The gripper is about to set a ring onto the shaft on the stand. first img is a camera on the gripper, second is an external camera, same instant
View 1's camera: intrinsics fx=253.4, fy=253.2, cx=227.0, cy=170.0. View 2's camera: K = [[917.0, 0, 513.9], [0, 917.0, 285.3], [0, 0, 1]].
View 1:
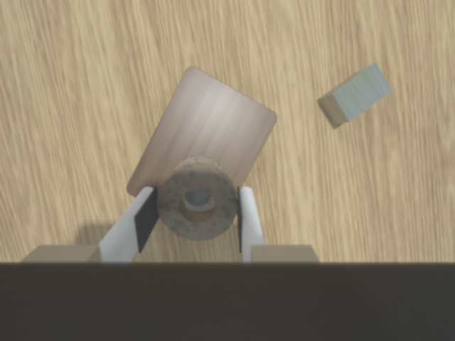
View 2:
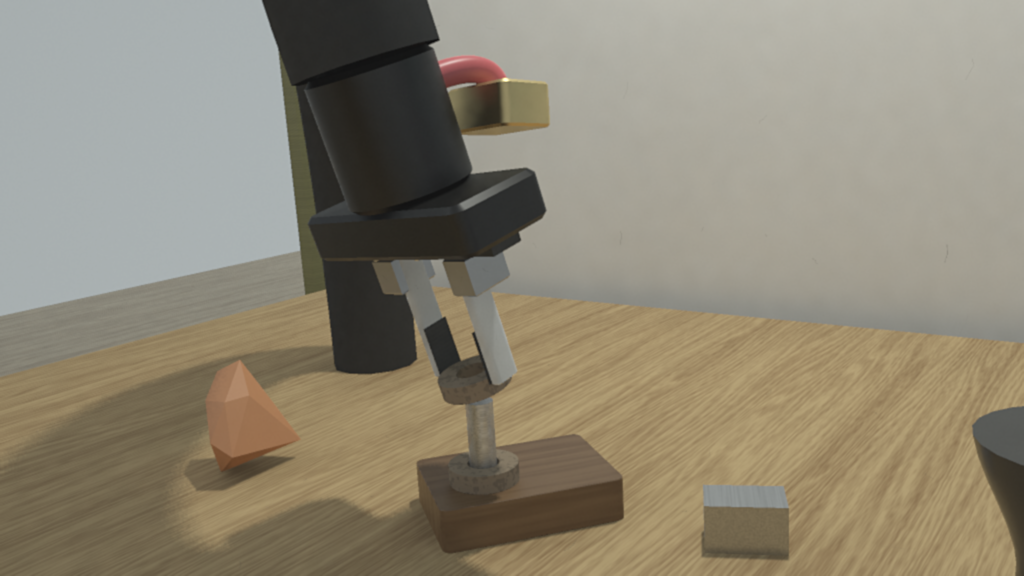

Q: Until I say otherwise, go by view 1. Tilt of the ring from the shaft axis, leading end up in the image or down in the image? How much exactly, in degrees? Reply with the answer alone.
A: 14° up
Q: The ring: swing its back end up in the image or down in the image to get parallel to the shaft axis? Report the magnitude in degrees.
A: 14° up
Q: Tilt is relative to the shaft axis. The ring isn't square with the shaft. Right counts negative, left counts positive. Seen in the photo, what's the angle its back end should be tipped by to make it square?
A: -5°
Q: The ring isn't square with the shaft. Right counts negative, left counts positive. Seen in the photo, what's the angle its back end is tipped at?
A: 5°
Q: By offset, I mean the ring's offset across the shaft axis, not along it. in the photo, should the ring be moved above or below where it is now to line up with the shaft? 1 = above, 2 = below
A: 1
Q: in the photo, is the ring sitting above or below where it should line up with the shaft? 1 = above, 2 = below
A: 2
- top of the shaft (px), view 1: (197,193)
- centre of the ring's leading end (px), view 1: (199,197)
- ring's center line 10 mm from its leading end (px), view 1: (197,206)
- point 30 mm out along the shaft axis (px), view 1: (196,205)
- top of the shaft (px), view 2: (478,400)
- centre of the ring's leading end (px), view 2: (477,387)
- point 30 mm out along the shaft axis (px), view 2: (475,346)
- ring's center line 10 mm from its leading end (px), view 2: (471,370)
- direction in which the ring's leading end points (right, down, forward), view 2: [0.29, 0.91, 0.29]
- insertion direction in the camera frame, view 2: [0.06, 0.98, 0.20]
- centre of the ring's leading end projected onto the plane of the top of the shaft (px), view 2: (478,401)
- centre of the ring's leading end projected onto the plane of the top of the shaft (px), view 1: (199,194)
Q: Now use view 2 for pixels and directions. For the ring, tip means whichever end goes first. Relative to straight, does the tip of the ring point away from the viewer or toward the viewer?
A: away
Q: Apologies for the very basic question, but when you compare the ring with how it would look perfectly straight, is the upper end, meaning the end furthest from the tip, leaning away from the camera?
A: No
